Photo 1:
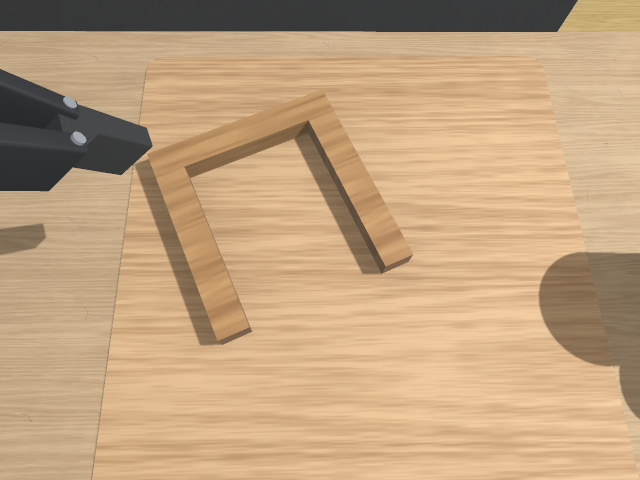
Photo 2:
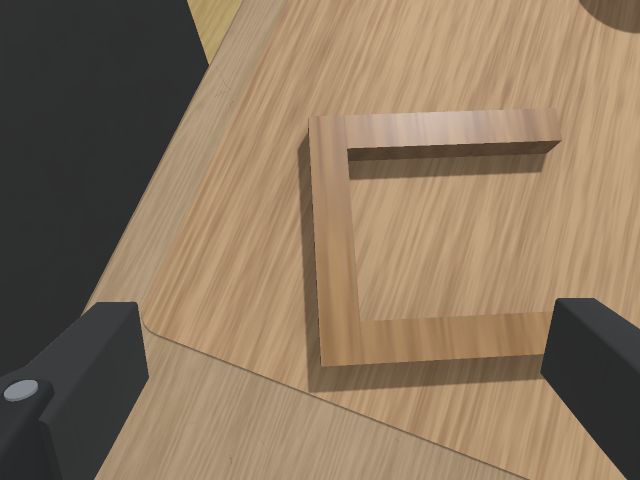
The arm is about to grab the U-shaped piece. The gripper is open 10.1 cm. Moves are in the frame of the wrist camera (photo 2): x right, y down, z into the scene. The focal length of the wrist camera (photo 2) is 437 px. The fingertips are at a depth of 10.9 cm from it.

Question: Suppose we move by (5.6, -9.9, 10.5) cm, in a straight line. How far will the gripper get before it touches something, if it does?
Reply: All the way

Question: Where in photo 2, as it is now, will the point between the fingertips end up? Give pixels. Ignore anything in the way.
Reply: (448, 89)

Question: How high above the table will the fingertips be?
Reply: 3.0 cm
